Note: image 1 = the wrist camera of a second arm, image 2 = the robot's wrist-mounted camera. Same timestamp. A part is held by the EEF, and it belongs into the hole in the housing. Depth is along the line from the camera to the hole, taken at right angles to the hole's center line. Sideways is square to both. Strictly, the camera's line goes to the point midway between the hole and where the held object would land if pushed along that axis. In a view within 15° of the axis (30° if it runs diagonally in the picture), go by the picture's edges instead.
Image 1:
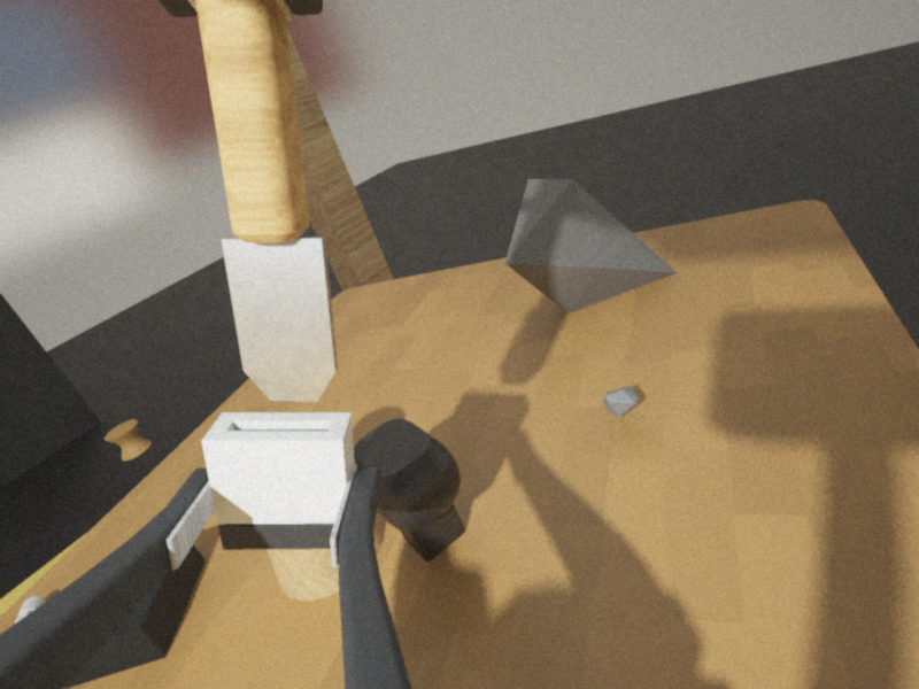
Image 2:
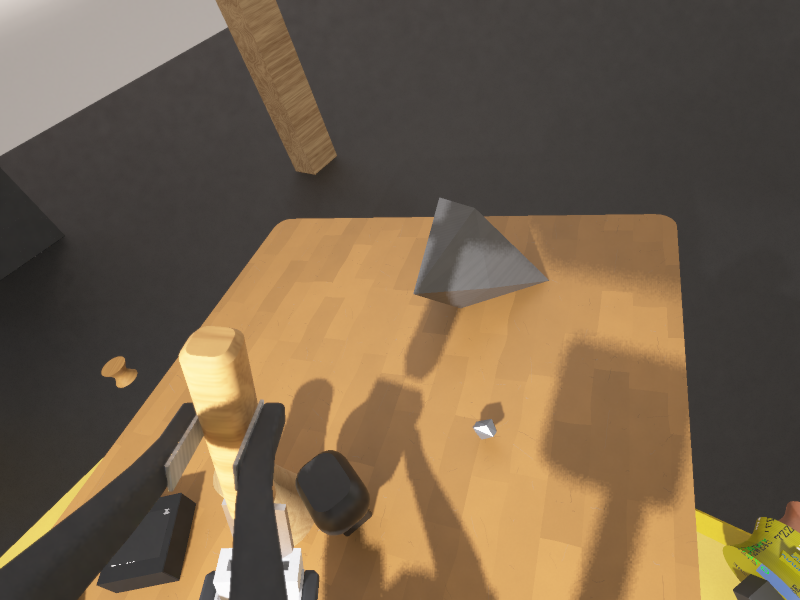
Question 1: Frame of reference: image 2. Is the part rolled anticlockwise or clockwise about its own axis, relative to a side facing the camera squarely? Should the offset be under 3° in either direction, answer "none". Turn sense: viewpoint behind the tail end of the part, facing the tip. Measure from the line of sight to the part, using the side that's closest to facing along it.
clockwise
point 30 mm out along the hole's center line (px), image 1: (265, 310)
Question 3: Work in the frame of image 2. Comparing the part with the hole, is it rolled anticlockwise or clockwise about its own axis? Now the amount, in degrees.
clockwise, 6°
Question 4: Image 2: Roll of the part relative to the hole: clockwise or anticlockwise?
clockwise
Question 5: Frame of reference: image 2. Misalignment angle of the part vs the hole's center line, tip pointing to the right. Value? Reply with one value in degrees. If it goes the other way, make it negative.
1
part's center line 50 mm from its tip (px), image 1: (266, 186)
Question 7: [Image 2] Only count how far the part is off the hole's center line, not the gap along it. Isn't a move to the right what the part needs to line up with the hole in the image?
No
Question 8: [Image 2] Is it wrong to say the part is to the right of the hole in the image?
No
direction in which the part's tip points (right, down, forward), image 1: [0.02, 0.94, 0.35]
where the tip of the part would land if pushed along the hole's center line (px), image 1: (297, 424)
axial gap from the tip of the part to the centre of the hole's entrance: 7.0 mm
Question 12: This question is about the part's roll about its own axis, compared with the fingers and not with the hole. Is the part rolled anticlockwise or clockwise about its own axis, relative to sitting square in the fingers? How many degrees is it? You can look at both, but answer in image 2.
clockwise, 6°
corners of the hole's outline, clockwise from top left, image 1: (232, 421), (332, 420), (328, 431), (225, 431)
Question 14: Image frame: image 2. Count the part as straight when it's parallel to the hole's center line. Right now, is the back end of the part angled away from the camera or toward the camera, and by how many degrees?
Away from the camera, 3 degrees
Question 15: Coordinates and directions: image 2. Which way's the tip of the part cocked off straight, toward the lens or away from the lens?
Toward
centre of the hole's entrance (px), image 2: (258, 564)
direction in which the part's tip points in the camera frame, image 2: [-0.05, 0.79, 0.61]
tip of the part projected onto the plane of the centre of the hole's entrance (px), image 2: (269, 563)
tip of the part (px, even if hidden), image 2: (267, 555)
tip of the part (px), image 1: (294, 399)
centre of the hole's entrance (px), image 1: (279, 425)
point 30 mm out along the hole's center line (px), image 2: (249, 530)
